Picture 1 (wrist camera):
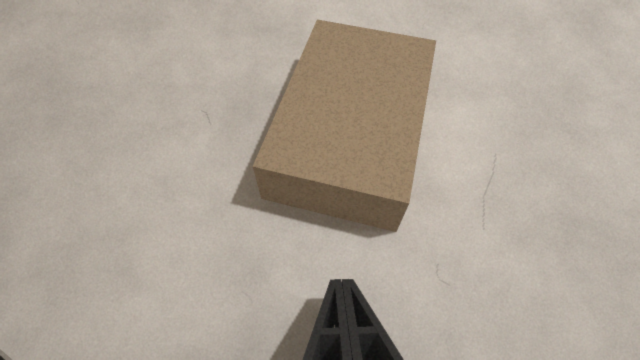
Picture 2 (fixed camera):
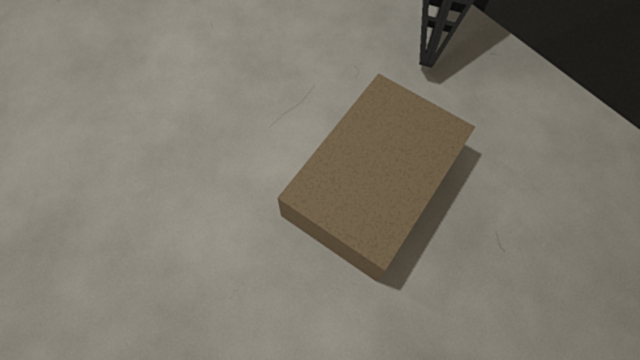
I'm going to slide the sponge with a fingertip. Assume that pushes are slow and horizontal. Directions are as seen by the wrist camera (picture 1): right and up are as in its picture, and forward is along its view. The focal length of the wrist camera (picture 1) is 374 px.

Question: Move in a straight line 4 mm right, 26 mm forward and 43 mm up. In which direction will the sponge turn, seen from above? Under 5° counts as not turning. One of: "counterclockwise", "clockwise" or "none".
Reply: none

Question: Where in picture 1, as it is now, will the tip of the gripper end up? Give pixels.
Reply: (346, 183)

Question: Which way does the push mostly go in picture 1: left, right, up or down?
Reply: up

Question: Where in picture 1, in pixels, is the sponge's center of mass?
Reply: (353, 115)

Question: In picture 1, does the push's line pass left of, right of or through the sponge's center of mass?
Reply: Through it

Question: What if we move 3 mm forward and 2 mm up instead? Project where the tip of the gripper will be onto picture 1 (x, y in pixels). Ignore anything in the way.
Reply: (340, 288)

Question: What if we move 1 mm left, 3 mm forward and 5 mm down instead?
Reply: (338, 308)

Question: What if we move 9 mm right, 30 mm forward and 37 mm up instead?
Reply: (356, 197)

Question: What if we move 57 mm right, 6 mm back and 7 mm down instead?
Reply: (499, 321)
